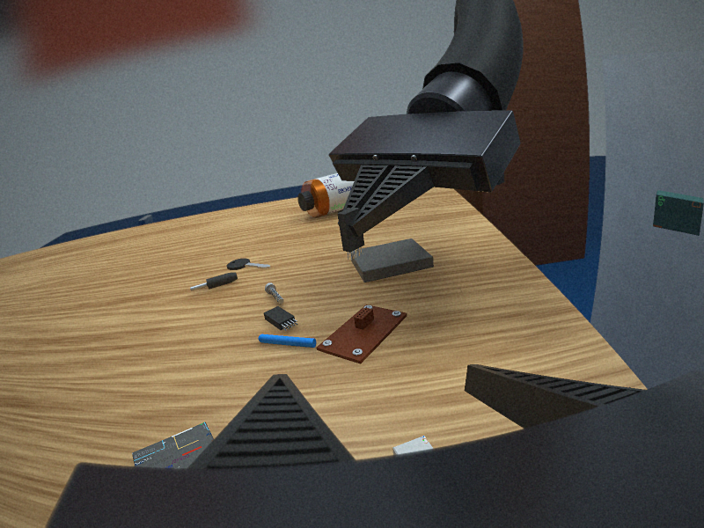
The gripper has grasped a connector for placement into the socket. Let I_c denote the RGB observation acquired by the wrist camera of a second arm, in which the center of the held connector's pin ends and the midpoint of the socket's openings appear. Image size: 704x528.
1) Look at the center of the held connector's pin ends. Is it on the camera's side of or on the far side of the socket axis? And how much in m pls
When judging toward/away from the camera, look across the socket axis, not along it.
0.000 m
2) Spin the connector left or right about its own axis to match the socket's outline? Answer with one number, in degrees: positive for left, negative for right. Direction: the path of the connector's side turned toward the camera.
-10
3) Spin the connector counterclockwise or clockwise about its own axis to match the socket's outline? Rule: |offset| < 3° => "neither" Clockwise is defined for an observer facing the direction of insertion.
counterclockwise
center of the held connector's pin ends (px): (355, 256)
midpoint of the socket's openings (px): (363, 312)
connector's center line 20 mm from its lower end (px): (351, 227)
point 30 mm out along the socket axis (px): (357, 273)
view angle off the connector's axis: 68°
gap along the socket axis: 0.042 m
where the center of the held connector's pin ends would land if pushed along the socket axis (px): (363, 312)
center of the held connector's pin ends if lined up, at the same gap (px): (355, 256)
